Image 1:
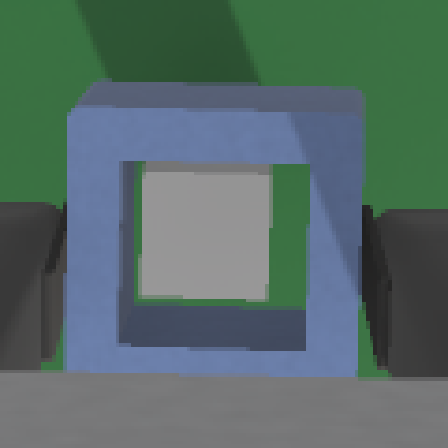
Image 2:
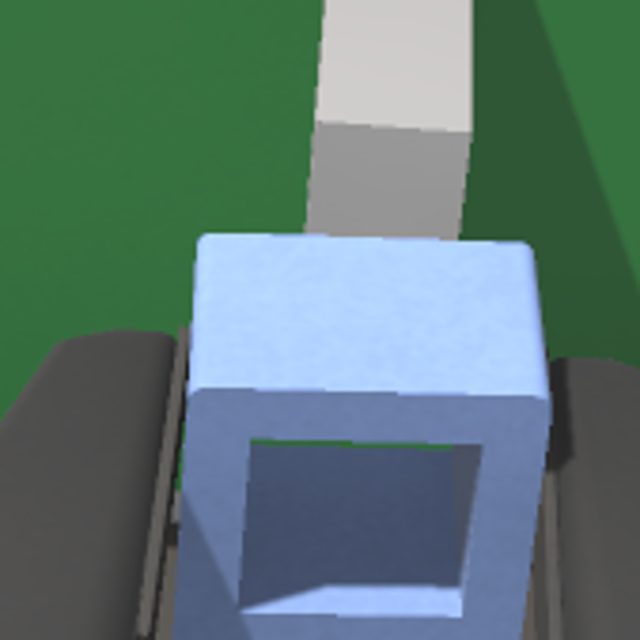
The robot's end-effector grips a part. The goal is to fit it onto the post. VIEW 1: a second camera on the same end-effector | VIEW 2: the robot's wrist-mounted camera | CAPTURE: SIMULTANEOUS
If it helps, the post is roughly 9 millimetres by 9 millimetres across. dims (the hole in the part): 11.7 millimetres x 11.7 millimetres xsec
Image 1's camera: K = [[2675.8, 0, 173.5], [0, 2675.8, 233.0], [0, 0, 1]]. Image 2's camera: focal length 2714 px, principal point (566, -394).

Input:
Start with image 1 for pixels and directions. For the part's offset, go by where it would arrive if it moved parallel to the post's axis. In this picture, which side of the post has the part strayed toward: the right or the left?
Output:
It has strayed toward the right.
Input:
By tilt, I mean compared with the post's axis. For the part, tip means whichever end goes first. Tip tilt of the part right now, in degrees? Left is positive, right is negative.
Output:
-3°
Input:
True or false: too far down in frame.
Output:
False
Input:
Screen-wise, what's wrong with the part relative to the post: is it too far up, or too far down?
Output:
It's too far up on the screen.
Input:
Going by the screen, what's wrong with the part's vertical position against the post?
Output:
It's high
